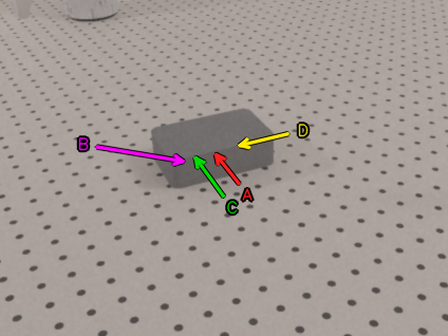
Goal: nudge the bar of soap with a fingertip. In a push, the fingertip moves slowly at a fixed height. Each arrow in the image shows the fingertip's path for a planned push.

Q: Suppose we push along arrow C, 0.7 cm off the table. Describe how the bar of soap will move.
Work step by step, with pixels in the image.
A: The push goes from (223, 196) to (195, 158).
In the image, it goes mostly up.
The center of mass is at (212, 146). Projected to the push's height, it's at (212, 151).
The push's line passes left of the center of mass.
Pushing up, left of the center of mass, turns it clockwise.
Answer: It slides, and turns clockwise by about 25° (seen from above).
